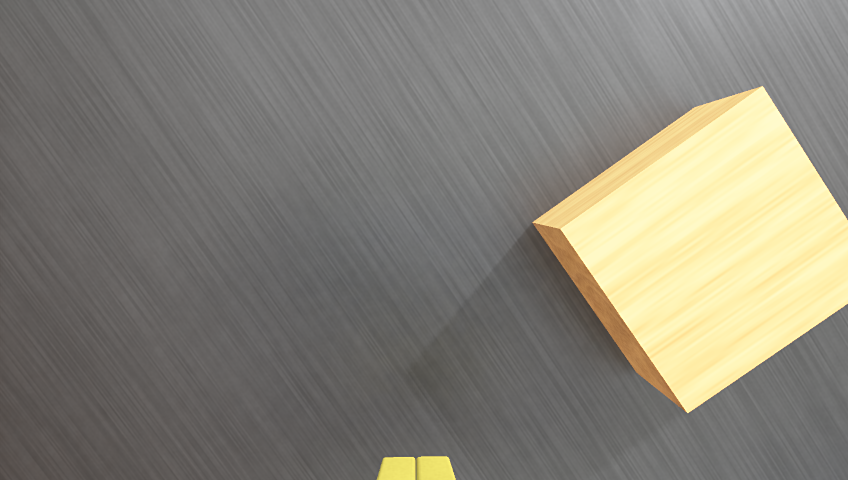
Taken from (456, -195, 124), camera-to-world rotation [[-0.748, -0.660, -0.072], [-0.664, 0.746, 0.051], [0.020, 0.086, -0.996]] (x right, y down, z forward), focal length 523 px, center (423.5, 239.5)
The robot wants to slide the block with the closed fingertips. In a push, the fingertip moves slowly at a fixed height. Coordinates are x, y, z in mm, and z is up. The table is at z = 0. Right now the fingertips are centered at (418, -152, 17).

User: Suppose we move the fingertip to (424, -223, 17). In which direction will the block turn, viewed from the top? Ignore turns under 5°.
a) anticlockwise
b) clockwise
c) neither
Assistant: b

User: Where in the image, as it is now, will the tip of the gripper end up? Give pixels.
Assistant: (621, 196)

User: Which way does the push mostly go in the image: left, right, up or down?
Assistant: up

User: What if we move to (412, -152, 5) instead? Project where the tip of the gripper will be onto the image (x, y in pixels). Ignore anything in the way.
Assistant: (432, 455)
